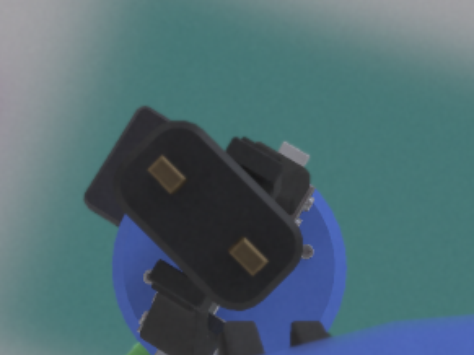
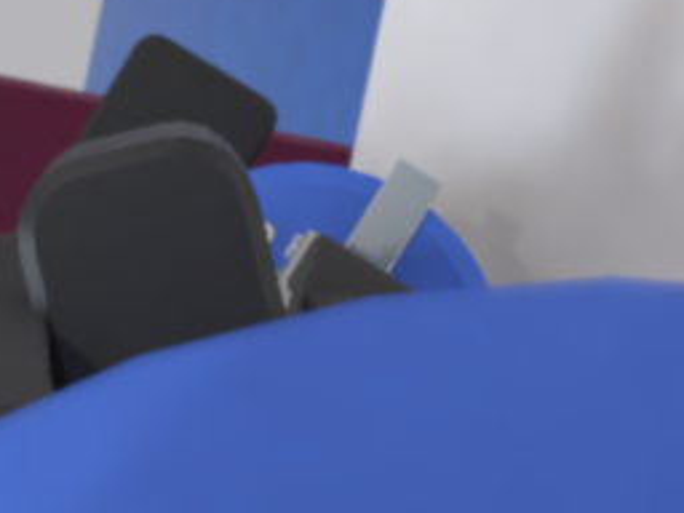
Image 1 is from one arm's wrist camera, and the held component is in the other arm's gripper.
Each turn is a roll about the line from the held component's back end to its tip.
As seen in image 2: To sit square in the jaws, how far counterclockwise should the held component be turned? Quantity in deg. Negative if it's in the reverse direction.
-13.8
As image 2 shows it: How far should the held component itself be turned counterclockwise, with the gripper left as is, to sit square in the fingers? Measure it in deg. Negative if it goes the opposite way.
-13.8
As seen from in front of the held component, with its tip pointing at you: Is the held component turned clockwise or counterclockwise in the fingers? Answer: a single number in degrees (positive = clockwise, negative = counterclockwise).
13.8
